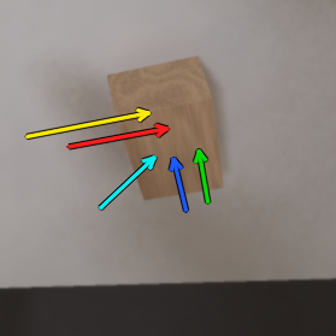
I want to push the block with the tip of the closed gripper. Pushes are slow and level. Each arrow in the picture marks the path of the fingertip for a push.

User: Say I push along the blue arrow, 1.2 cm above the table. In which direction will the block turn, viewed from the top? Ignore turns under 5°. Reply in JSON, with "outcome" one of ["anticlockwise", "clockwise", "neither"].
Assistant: {"outcome": "neither"}
